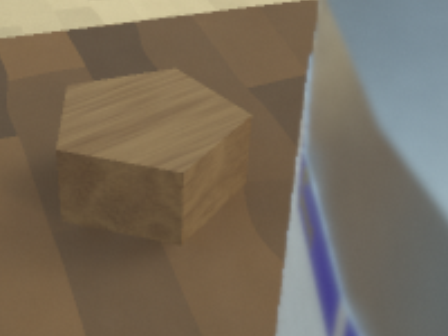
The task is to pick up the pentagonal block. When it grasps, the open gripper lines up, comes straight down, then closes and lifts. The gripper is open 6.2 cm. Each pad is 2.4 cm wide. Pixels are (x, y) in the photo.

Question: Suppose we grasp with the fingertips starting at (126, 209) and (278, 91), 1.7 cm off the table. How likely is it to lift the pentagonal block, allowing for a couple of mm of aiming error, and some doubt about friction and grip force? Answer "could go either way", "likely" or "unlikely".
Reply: likely
